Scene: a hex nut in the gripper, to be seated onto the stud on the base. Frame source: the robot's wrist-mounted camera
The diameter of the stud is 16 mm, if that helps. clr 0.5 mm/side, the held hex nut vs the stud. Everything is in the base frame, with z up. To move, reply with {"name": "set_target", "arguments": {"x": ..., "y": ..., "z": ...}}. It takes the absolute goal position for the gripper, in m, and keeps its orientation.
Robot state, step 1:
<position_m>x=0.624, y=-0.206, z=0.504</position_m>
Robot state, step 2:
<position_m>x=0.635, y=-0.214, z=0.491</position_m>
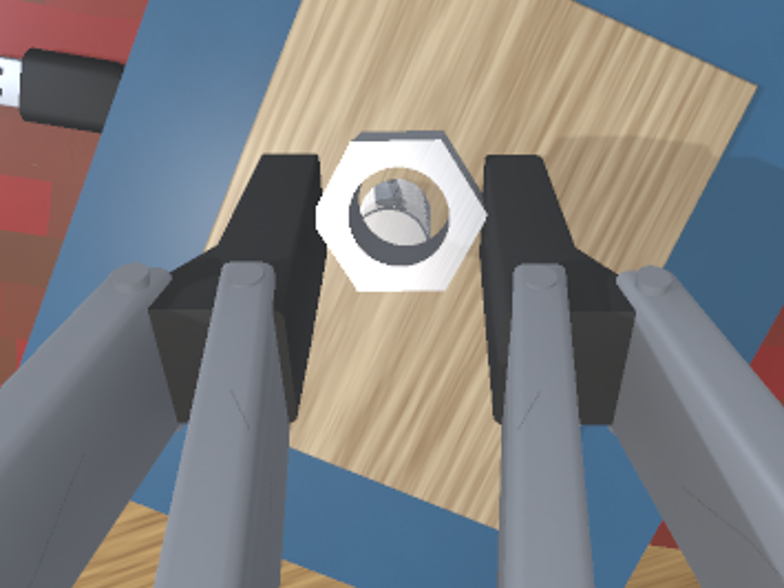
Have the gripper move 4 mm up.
{"name": "set_target", "arguments": {"x": 0.635, "y": -0.214, "z": 0.495}}
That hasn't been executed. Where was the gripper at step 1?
x=0.624, y=-0.206, z=0.504
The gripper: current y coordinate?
-0.214 m
